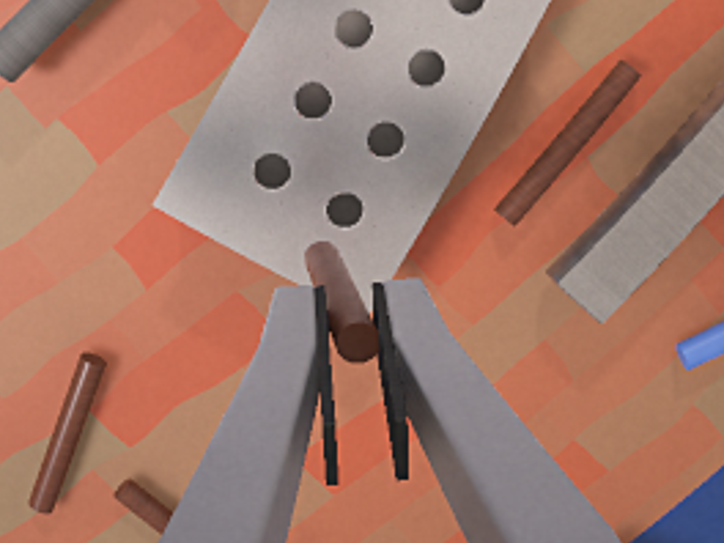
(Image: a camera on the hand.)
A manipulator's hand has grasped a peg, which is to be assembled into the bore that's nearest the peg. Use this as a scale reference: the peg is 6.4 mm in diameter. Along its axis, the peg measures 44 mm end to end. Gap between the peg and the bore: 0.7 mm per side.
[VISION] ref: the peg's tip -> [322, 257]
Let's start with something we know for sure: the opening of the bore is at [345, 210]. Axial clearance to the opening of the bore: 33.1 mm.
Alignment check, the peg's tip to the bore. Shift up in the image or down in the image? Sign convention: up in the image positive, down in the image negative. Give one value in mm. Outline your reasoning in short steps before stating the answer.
Tip at [322, 257], bore at [345, 210]
Gap along the axis ≈ 33.1 mm
Pushed straight in, it lands at [318, 214]
Its miss has a component of 3.0 px down in the image
Scale that way ≈ 4.58 px/mm
Offset = 3.0 / 4.58 = 0.7 mm
=> 0.7
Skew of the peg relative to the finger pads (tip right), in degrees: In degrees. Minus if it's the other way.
-5
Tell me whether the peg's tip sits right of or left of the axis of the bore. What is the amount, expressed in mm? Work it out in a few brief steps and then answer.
Tip at [322, 257], bore at [345, 210]
Gap along the axis ≈ 33.1 mm
Pushed straight in, it lands at [318, 214]
Its miss has a component of 26.4 px left
Scale that way ≈ 4.82 px/mm
Offset = 26.4 / 4.82 = 5.5 mm
=> left, 5.5 mm
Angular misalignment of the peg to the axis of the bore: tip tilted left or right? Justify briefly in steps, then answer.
Tip at [322, 257]
30 mm back along its center line: [344, 311]
If it were straight, that would be at [326, 311]
The difference has a component of 18.4 px right
At about 6.62 px/mm, that's 18.4 / 6.62 = 2.8 mm
Its rear end leans asin(2.8 / 30) = 5° that way, so its tip points left
=> left
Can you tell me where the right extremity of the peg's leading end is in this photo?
[339, 257]
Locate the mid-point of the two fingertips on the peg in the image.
[349, 311]
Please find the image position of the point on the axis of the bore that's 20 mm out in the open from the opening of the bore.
[349, 235]
